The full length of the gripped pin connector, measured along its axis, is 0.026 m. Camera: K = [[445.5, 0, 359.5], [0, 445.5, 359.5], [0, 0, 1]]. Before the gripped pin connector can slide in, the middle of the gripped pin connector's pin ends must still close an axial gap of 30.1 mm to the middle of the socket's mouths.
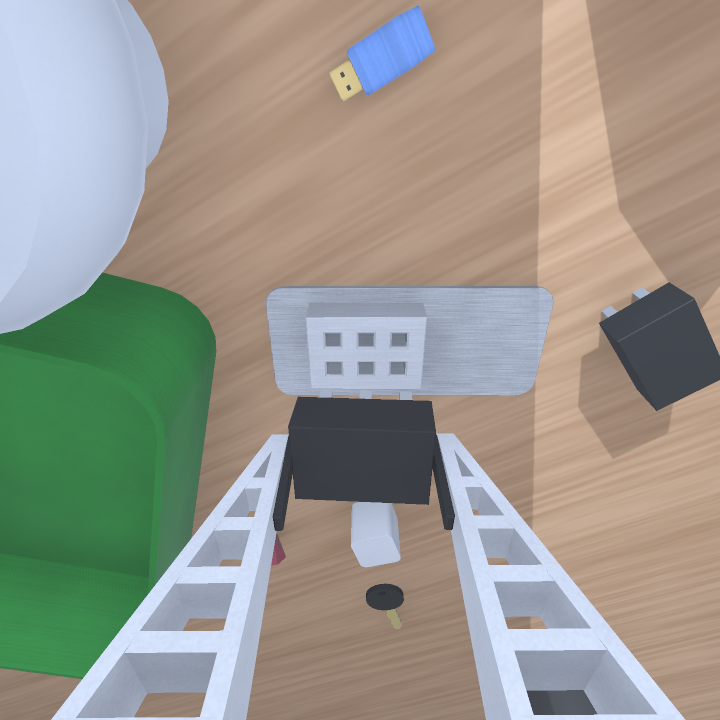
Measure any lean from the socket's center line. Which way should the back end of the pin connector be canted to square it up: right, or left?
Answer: It should be canted right.
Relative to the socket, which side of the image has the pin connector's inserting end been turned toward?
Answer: Right
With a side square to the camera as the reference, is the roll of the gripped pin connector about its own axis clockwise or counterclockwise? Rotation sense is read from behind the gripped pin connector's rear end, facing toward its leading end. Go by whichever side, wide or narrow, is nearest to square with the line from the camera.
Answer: Counterclockwise
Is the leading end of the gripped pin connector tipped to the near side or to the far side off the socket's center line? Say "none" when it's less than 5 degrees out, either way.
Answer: none
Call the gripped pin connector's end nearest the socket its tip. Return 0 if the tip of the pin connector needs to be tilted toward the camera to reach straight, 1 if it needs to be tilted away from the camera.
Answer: 0
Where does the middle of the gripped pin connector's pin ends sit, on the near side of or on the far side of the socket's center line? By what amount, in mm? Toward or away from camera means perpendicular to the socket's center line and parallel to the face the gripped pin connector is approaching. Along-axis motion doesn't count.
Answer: Far side, 3 mm
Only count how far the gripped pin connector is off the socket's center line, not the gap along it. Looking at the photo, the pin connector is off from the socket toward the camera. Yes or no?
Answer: No
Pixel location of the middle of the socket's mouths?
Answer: [366, 355]
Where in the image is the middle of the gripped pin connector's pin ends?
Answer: [366, 411]
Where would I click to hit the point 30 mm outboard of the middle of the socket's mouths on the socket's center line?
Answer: [366, 404]
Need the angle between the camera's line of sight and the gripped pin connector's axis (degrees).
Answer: 35.1 degrees
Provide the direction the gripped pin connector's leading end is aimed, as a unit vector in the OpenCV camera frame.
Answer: [0.06, -0.48, 0.88]
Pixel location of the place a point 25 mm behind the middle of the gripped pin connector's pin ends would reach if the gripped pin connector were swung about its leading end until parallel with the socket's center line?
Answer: [366, 469]
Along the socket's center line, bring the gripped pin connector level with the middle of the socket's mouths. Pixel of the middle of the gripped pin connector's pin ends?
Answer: [365, 361]
